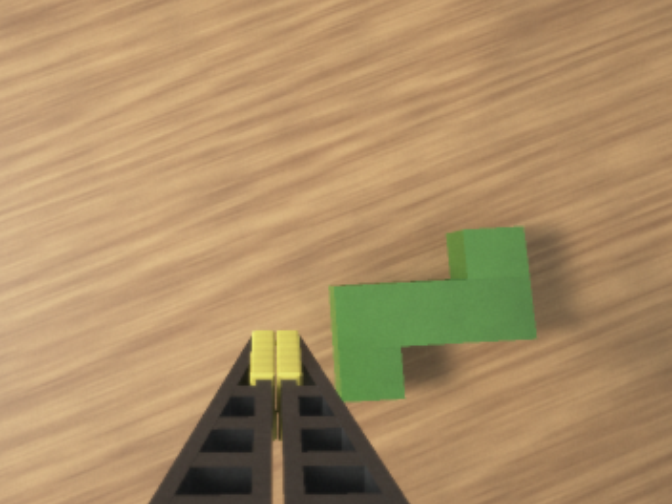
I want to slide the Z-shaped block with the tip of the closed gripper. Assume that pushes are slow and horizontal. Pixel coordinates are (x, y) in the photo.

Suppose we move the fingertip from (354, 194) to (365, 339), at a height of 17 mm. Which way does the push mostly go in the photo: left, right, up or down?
down

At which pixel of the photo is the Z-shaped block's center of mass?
(426, 310)

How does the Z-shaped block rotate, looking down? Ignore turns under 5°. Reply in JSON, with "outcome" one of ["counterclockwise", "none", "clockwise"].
{"outcome": "counterclockwise"}
